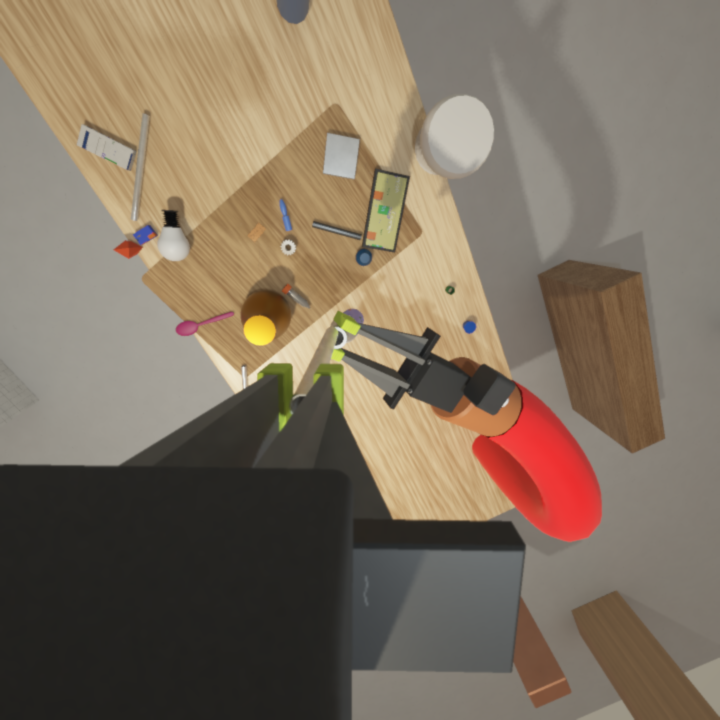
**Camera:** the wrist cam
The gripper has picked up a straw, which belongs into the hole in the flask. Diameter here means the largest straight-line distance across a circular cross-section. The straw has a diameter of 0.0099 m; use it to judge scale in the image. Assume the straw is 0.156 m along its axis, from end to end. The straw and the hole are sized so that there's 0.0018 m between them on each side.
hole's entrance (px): (335, 337)
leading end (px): (331, 333)
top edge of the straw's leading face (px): (331, 326)
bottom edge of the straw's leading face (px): (331, 339)
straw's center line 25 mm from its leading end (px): (329, 339)
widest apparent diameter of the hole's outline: 16 px
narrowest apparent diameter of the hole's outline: 16 px
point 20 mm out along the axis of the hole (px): (332, 341)
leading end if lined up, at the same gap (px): (331, 342)
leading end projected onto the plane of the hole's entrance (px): (336, 328)
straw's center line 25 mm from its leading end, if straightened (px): (326, 337)
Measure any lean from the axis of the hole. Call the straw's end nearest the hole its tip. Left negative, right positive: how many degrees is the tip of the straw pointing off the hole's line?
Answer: -5°
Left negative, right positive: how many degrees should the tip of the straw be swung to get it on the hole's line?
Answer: 5°
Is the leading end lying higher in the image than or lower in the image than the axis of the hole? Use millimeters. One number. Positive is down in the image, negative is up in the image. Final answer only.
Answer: -7.8
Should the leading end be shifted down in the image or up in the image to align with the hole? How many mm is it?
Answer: 7.8 mm down
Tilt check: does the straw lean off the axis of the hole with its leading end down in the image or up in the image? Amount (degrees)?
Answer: 2 degrees up
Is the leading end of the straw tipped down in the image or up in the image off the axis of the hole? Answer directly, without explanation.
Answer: up
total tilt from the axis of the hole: 5 degrees
